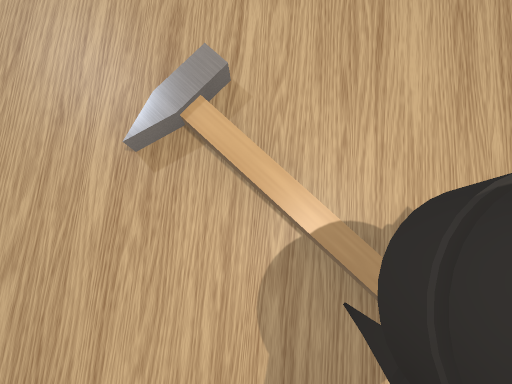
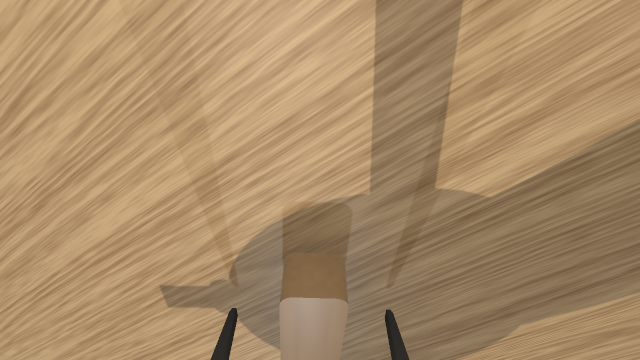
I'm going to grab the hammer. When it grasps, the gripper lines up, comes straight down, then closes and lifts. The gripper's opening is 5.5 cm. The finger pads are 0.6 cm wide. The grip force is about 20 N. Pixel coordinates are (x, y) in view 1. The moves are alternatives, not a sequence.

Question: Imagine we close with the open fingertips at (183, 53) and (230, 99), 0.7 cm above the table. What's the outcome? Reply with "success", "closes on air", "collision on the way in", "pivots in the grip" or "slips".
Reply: success

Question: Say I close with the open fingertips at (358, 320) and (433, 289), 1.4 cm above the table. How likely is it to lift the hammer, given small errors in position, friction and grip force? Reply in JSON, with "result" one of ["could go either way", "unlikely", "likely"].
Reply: {"result": "unlikely"}

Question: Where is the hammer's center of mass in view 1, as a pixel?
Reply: (196, 107)

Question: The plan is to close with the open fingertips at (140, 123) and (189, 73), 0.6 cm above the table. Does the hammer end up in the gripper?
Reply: No.

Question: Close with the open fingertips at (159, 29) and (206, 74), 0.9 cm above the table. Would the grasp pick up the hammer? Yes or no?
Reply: No

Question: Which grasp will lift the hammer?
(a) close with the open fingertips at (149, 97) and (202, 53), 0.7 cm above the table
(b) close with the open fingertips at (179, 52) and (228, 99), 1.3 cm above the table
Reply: (b)

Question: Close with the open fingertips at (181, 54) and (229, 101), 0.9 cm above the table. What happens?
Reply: It's held firmly, and lifts cleanly.

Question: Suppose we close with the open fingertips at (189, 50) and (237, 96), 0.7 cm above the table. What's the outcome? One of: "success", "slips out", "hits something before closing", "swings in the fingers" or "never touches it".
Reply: success

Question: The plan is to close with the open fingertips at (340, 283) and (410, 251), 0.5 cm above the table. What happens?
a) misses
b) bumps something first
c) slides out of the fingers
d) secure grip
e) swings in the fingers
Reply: e

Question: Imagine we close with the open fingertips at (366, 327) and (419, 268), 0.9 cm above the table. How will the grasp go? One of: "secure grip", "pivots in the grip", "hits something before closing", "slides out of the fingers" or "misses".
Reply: pivots in the grip

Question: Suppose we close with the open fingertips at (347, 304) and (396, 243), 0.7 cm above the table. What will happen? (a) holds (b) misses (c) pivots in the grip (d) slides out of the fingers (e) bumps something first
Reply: c
